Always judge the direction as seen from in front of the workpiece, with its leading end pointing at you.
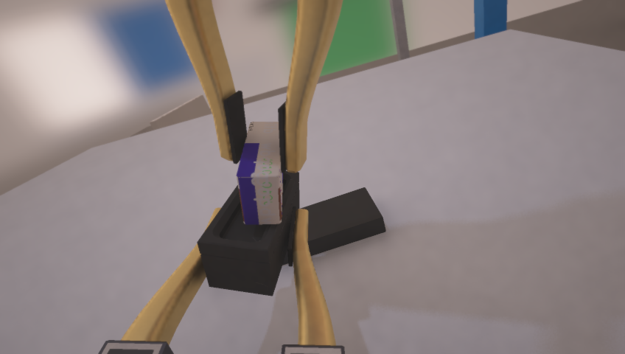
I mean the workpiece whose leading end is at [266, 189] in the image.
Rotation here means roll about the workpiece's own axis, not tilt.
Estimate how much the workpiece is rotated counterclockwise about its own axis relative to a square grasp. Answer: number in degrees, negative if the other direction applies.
-19.5

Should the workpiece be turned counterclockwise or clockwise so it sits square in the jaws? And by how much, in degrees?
counterclockwise, 19.5 deg

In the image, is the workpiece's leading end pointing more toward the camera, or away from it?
away
